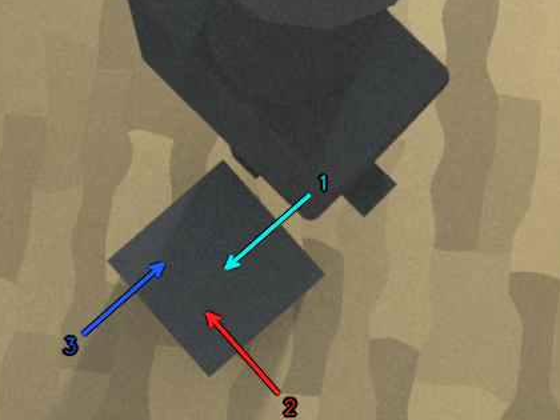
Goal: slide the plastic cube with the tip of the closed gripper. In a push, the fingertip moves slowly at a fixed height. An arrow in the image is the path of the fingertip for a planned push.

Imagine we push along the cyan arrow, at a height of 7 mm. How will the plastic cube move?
It slides along with almost no turn.
